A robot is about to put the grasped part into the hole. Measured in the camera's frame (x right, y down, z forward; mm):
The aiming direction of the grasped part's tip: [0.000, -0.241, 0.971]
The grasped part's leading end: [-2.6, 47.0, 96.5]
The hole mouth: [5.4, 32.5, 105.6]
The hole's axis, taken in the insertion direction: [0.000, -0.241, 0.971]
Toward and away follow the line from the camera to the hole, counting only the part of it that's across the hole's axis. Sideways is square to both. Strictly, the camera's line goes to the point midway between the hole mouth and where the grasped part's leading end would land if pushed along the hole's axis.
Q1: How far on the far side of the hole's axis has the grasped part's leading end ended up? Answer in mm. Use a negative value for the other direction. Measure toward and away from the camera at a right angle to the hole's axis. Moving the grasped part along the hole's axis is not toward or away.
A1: 11.7
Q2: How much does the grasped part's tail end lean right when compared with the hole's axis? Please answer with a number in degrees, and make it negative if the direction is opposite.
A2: 0
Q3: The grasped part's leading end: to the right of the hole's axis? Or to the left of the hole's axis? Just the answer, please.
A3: left
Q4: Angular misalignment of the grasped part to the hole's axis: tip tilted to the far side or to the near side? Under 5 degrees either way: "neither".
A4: neither
